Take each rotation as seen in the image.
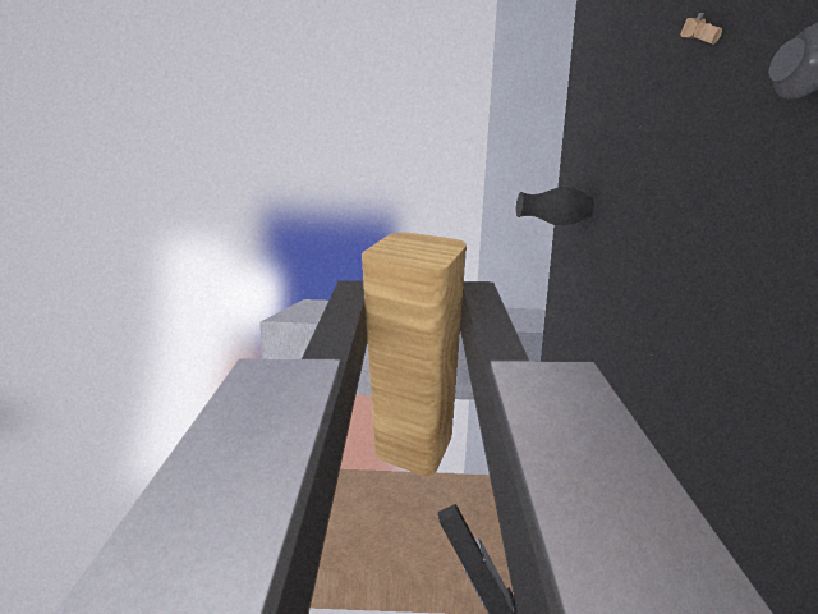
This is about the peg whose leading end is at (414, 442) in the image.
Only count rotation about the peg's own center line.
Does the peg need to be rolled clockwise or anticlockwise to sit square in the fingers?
anticlockwise
